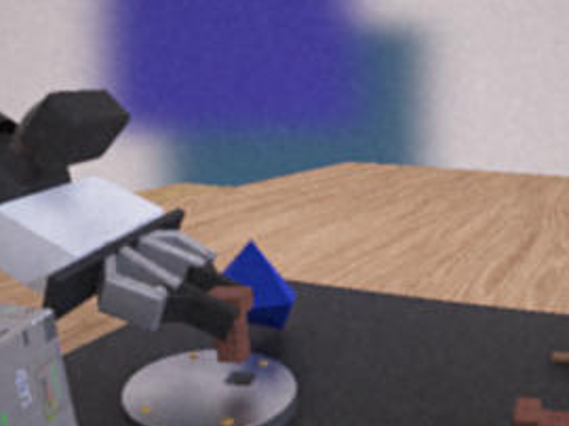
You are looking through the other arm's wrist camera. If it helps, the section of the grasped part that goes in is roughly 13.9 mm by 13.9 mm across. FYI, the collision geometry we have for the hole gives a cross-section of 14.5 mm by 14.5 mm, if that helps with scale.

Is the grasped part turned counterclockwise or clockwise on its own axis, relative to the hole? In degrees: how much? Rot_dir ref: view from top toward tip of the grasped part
Hard to tell from this view: somewhere between 28° clockwise and 8° counterclockwise. A closer look or another angle would help.
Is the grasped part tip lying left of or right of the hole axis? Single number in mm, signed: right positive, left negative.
-2
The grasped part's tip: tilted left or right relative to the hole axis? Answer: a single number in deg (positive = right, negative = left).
+2
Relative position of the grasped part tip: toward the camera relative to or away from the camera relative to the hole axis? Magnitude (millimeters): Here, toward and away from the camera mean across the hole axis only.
Unclear from this view: somewhere between 3 mm toward and 7 mm away. I'd look again from closer, or from another side.
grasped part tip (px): [234, 357]
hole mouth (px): [240, 378]
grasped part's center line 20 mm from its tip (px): [229, 319]
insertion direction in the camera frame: [0.01, 0.98, 0.20]
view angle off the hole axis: 62°
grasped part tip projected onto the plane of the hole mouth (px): [236, 380]
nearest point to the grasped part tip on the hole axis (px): [238, 356]
